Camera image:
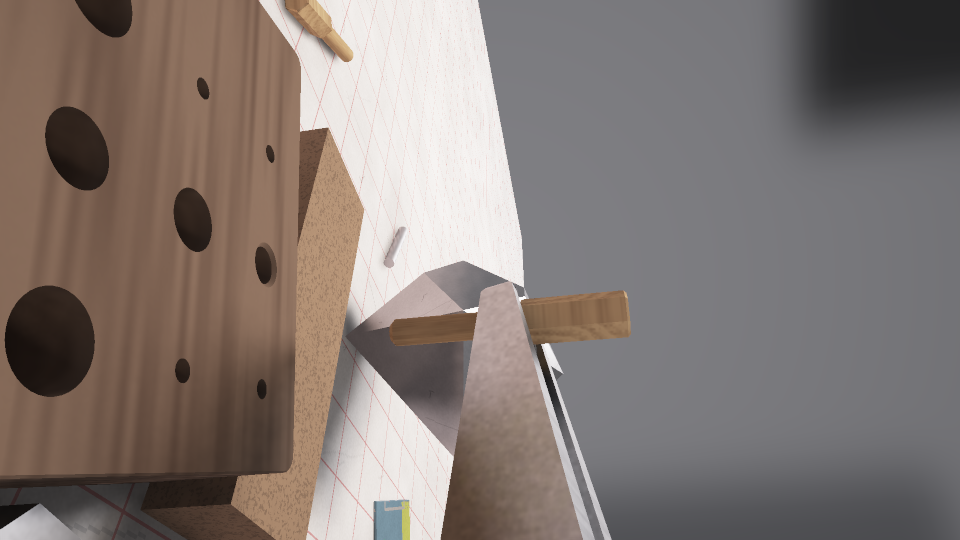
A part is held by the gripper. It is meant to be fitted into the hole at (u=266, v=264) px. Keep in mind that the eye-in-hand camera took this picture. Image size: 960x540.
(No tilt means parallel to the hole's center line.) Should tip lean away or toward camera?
toward
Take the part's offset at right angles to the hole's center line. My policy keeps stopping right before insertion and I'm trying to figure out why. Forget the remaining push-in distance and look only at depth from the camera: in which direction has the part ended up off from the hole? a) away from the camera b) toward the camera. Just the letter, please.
a
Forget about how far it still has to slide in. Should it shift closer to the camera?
Yes
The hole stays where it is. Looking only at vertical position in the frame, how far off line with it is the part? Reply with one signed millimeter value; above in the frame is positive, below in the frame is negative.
-15.6 mm
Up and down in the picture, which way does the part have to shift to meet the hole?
Up
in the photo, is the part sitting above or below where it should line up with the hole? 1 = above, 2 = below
2
